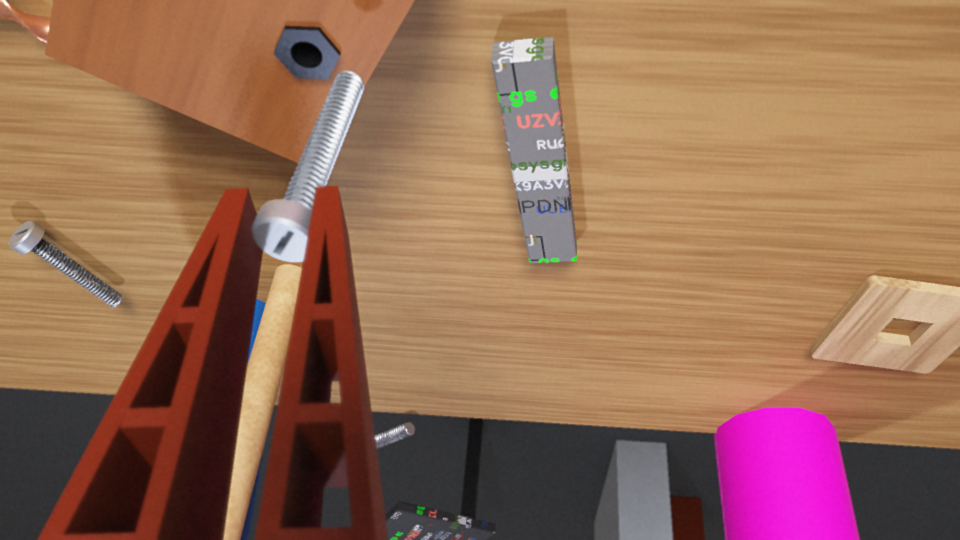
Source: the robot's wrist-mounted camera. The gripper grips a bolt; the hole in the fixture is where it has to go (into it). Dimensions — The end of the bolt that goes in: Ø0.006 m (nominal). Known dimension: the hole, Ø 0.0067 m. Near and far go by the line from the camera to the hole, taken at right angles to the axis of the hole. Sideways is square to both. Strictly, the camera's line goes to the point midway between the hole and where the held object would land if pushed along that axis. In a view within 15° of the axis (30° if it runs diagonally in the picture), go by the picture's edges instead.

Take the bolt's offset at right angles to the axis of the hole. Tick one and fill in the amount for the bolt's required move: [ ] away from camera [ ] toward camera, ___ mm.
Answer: Away from camera, 5.4 mm

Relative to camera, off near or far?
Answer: Near

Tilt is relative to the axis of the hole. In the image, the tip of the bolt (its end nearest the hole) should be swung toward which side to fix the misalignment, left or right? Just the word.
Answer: left

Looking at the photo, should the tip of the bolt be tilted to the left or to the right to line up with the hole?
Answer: To the left.

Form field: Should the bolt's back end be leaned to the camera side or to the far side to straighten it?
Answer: The back end should be leaned 2° to the camera side.

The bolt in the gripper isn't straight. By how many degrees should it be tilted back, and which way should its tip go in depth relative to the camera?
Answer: 2°, tip away from the camera
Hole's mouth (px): (306, 55)
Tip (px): (350, 82)
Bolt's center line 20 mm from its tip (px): (321, 151)
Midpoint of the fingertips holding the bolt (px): (289, 212)
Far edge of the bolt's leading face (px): (346, 92)
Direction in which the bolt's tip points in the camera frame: [0.17, -0.78, 0.60]
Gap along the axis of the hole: 9.8 mm
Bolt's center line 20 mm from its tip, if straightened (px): (330, 151)
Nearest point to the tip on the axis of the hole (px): (296, 85)
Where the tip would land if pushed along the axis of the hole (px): (358, 51)
